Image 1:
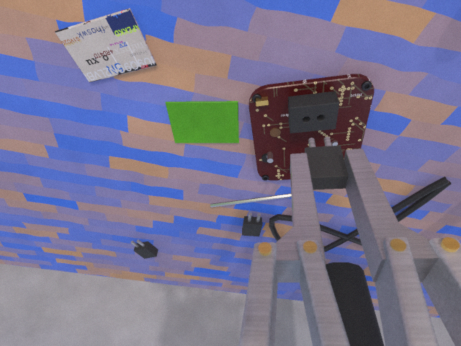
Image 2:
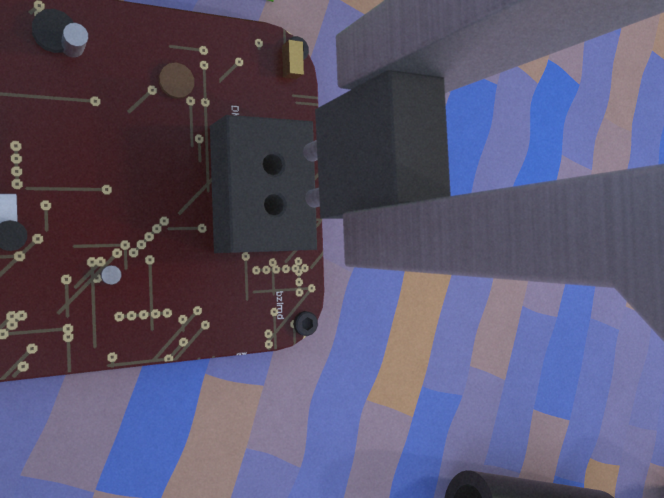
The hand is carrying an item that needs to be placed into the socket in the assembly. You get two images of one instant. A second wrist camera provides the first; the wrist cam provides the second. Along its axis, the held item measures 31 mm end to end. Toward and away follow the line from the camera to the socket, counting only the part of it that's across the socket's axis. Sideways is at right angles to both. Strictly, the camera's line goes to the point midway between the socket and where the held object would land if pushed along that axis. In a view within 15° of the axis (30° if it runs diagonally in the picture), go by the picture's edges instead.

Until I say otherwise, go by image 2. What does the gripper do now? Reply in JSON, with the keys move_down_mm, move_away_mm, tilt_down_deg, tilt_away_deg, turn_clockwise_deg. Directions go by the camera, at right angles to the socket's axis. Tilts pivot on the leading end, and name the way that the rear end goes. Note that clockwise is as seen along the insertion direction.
{"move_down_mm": -0.3, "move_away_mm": 0.2, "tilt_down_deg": 2, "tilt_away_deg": -2, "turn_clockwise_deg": 0}
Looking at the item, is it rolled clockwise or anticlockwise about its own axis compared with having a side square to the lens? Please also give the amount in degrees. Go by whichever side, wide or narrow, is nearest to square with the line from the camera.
18° clockwise
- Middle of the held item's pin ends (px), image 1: (319, 139)
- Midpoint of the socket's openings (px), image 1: (313, 119)
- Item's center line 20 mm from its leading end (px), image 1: (324, 166)
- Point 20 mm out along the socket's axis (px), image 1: (319, 142)
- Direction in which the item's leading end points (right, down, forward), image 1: [0.09, -0.74, 0.67]
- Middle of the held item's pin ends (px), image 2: (312, 175)
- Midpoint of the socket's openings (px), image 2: (274, 184)
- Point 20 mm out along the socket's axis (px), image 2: (318, 171)
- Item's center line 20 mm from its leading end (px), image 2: (374, 154)
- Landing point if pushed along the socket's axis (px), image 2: (273, 186)
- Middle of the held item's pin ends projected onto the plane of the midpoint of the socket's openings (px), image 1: (314, 119)
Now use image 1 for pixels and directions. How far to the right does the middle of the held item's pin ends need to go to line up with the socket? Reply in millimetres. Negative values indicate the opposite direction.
0
